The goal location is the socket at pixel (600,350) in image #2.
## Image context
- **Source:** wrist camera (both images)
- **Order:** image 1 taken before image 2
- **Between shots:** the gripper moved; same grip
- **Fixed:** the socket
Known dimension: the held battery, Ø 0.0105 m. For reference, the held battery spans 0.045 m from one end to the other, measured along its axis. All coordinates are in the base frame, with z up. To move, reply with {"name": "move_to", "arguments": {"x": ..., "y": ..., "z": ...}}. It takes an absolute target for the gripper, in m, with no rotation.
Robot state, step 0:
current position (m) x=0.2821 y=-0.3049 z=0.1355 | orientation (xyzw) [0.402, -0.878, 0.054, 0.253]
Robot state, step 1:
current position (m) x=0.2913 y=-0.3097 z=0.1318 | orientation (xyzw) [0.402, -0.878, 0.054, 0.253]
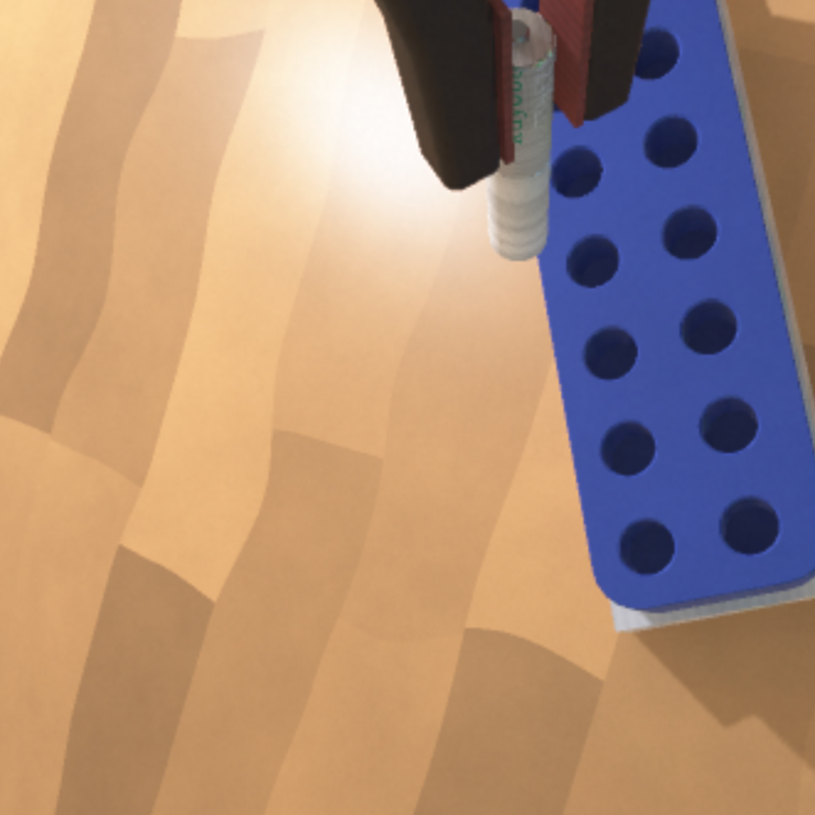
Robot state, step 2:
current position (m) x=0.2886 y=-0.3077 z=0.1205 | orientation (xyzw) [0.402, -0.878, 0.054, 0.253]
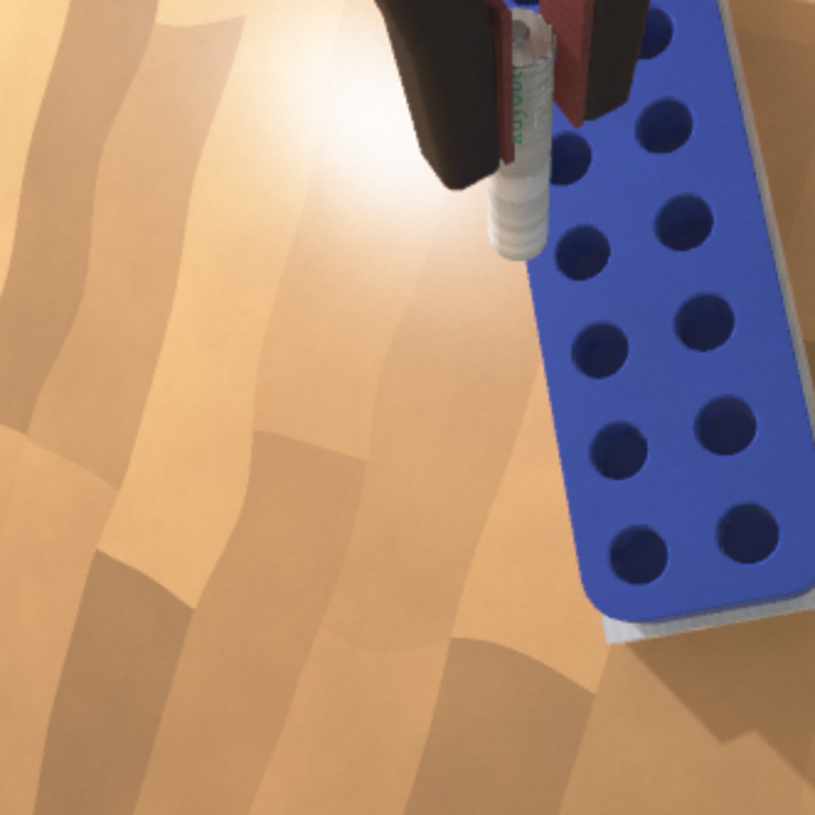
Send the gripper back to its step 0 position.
{"name": "move_to", "arguments": {"x": 0.2821, "y": -0.3049, "z": 0.1355}}
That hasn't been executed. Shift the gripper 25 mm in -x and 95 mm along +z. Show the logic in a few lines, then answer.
Now at x=0.2886 y=-0.3077 z=0.1205
Move by x=-0.0250 y=0.0000 z=0.0950
x: 0.2886 - 0.0250 = 0.2636
y: -0.3077 + 0.0000 = -0.3077
z: 0.1205 + 0.0950 = 0.2155
Answer: {"name": "move_to", "arguments": {"x": 0.2636, "y": -0.3077, "z": 0.2155}}
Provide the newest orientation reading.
[0.402, -0.878, 0.054, 0.253]
